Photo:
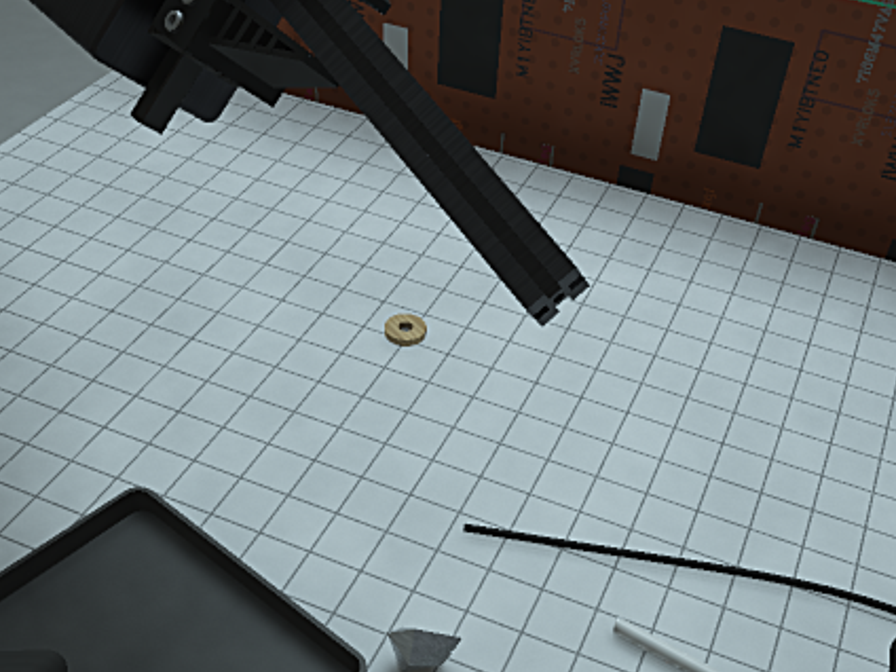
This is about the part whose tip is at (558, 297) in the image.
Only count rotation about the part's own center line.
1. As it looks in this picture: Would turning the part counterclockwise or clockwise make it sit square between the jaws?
Counterclockwise
